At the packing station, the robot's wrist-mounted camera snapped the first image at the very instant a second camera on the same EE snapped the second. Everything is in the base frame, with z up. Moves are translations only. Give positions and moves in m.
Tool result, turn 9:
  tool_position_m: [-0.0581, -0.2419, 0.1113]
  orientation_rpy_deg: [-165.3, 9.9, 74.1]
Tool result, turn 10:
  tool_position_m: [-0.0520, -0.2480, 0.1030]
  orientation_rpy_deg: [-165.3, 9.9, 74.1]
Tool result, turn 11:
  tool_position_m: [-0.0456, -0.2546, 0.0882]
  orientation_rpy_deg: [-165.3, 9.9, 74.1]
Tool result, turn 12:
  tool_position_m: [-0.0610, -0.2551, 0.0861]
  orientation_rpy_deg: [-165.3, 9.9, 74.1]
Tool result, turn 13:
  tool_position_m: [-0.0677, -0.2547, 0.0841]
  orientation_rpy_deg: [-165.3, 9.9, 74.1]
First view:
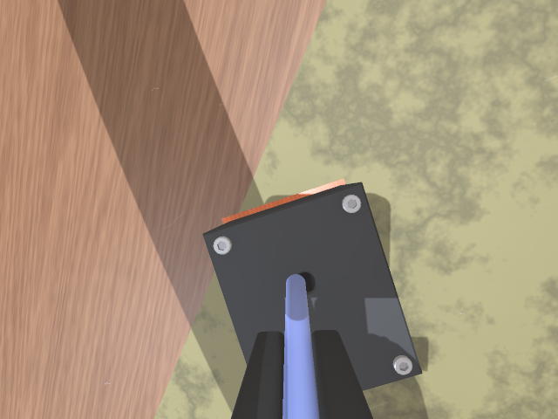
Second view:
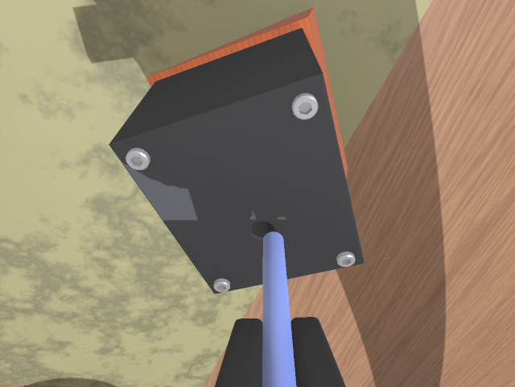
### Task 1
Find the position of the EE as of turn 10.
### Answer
[-0.0520, -0.2480, 0.1030]

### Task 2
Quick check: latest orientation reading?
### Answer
[-165.3, 9.9, 74.1]

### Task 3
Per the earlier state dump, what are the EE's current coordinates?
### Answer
[-0.0677, -0.2547, 0.0841]
